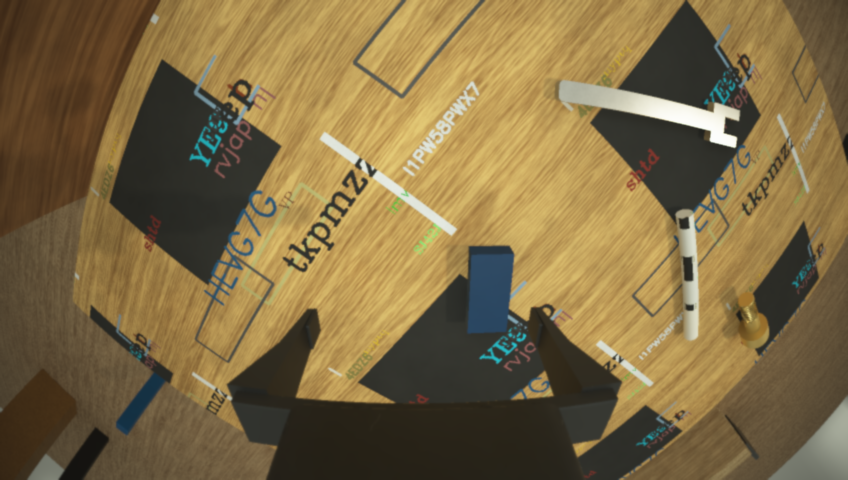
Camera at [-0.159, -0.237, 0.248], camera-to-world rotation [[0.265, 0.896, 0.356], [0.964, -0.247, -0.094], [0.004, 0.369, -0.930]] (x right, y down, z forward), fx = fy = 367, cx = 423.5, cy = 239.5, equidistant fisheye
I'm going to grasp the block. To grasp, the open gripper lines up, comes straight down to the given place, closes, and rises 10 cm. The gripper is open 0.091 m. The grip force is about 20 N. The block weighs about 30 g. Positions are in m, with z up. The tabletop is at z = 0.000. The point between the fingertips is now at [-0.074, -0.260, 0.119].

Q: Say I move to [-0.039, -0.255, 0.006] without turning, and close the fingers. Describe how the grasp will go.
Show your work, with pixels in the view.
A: Open fingertips: [380, 271] and [503, 270]
Their height above the table: 0.006 m
Way in: a finger hits the block at [507, 268].
Answer: A finger hits the block on the way in.

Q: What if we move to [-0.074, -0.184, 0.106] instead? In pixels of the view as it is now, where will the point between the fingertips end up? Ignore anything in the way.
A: [583, 263]

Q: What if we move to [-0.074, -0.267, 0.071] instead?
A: [411, 273]
